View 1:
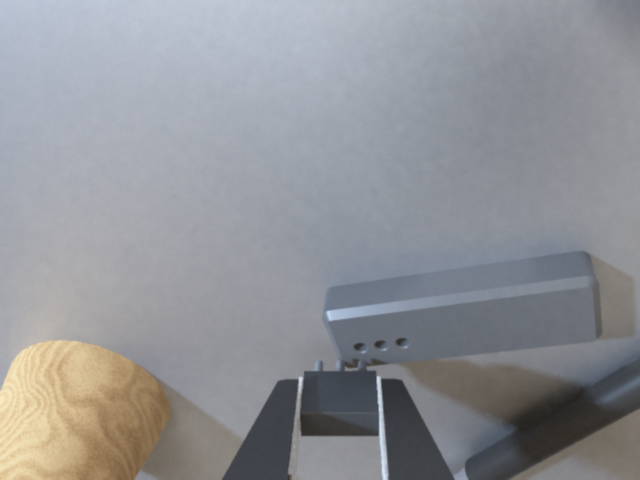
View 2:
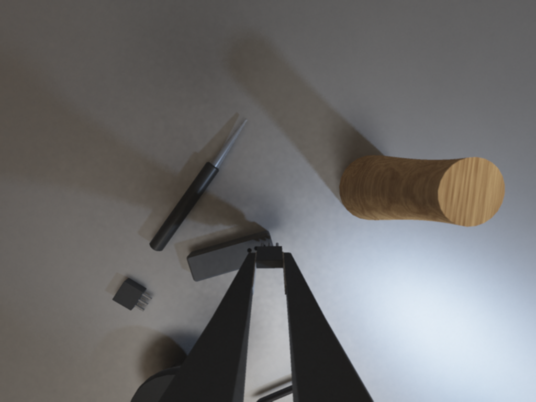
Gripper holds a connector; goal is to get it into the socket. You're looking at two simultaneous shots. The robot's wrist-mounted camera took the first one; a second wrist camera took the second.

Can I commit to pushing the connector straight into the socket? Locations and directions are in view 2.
Not yet. Tilt the connector's rear end 7 degrees right and 16 degrees to the near side, pivoting on its tip. Turn it 14 degrees counterclockwise, as seen from its rear end. Shift the connector 9.9 mm left and 2.5 mm to the far side. Then guide it straight in.

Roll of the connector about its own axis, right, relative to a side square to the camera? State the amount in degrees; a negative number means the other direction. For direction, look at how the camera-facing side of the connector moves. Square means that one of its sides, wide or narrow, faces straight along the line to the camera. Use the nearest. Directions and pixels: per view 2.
-2
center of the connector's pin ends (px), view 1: (340, 363)
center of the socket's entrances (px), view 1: (381, 345)
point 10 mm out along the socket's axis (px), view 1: (379, 379)
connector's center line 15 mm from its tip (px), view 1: (340, 401)
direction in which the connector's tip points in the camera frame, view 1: [0.03, -0.37, 0.93]
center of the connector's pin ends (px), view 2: (269, 243)
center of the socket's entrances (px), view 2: (256, 248)
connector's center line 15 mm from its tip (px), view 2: (269, 256)
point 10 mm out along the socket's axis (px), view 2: (256, 252)
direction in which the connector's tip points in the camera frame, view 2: [0.03, -0.37, 0.93]
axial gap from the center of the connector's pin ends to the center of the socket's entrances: 3.0 mm
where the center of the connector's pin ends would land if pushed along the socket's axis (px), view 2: (269, 242)
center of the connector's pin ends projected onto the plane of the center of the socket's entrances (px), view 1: (341, 354)
